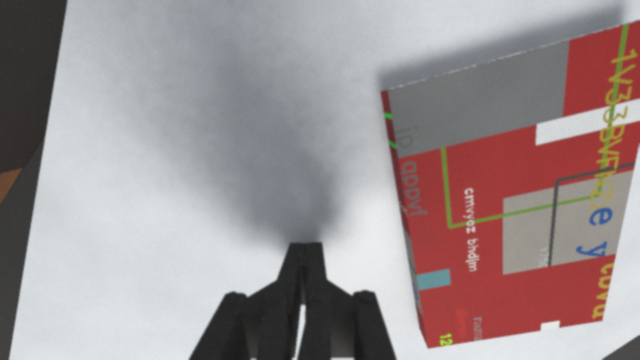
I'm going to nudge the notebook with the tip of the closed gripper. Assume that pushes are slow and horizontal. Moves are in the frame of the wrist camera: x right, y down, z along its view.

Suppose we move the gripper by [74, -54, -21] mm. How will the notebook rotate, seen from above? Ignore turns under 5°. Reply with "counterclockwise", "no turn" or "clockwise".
clockwise

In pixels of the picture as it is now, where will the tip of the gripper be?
[489, 145]

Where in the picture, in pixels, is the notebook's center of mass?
[504, 220]
